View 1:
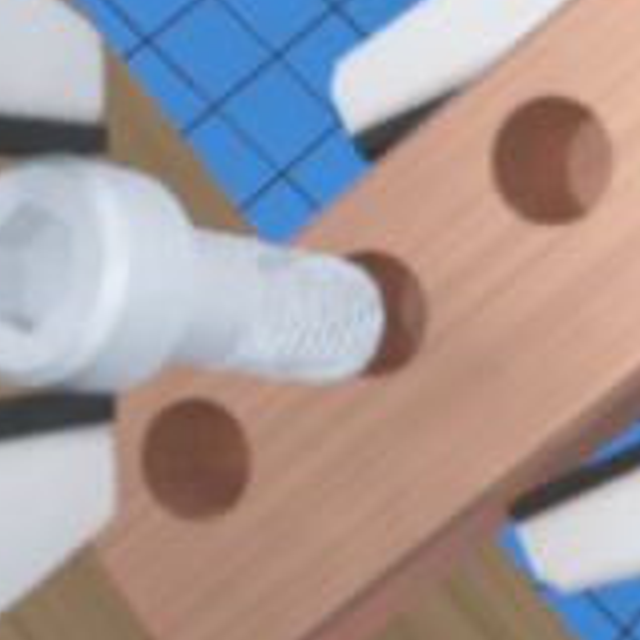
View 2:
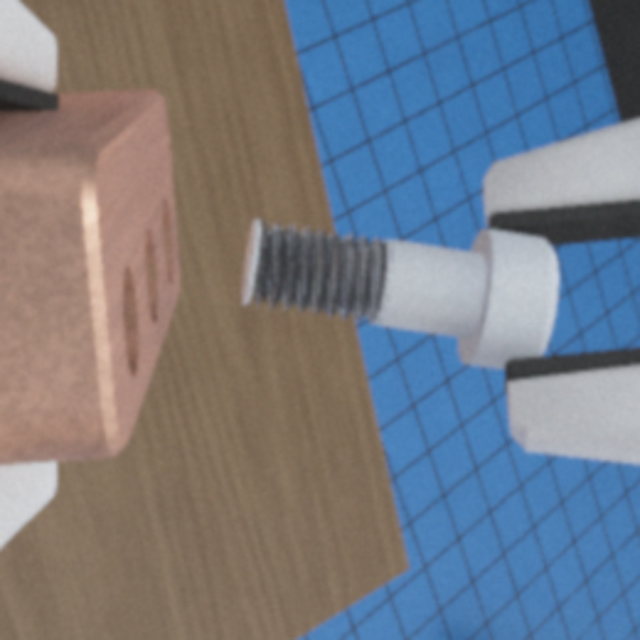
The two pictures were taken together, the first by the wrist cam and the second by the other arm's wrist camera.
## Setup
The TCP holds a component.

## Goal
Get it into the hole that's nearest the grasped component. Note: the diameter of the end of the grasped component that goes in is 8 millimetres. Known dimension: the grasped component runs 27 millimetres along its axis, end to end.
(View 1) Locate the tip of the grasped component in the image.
(333, 322)

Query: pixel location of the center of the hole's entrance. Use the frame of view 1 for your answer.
(368, 314)

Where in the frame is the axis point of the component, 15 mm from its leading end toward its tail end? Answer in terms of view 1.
(176, 293)

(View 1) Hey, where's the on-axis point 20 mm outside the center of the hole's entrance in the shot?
(220, 328)

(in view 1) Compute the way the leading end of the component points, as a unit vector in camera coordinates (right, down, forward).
[0.45, 0.15, 0.88]

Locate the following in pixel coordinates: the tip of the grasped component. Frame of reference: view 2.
(247, 261)

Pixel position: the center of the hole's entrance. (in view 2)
(152, 276)

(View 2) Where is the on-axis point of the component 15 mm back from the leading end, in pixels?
(413, 286)

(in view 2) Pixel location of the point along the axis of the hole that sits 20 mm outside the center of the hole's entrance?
(377, 262)

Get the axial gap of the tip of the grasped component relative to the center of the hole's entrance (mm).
8

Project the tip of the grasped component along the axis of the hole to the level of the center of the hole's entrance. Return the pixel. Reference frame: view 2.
(149, 267)

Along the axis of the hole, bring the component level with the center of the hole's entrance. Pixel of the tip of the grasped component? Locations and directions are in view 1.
(390, 316)

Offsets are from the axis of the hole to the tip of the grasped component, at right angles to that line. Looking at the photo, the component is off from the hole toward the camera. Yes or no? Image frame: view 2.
Yes

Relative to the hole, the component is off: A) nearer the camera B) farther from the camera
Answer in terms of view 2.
A

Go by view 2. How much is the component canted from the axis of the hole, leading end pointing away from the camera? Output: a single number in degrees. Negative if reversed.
-5

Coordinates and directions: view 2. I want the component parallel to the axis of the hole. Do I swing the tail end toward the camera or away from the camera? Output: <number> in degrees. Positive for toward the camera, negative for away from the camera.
+5

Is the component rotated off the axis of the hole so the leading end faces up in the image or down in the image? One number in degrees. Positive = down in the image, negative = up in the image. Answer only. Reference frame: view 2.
-12

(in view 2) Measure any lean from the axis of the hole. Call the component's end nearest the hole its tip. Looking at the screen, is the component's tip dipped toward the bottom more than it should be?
No

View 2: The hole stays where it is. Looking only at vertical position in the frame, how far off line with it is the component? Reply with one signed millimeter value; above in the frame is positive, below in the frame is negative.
+1 mm

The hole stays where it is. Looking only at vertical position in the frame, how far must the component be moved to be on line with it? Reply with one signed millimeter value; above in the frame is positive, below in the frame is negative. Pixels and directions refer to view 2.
-1 mm

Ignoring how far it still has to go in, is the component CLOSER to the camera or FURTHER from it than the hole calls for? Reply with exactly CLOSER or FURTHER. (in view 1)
CLOSER

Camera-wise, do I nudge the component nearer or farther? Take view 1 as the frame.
farther
